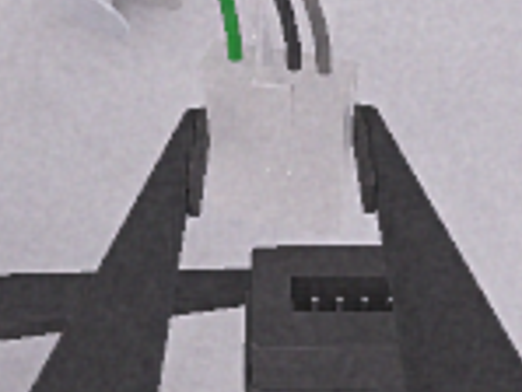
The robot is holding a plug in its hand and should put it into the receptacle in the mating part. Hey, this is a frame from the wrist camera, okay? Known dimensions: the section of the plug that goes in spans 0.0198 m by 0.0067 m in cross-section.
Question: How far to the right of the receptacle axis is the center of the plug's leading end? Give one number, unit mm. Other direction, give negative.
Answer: -11.5

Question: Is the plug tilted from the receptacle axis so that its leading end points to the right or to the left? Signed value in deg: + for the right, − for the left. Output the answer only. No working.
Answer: 0.0

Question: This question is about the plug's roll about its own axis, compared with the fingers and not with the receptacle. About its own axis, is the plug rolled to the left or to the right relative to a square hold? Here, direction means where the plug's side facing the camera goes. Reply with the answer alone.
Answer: left

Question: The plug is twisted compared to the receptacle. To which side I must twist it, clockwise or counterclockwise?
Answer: Counterclockwise

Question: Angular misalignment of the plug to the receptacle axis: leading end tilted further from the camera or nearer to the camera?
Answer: nearer

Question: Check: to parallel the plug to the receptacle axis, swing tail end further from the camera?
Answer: no
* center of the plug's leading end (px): (281, 212)
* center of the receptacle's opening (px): (352, 293)
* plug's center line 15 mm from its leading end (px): (280, 137)
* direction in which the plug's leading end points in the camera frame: [0.03, 0.79, 0.61]
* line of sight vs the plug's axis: 46.2°
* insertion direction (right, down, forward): [0.04, 0.71, 0.70]
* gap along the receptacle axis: 20.2 mm
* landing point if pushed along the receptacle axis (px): (283, 290)
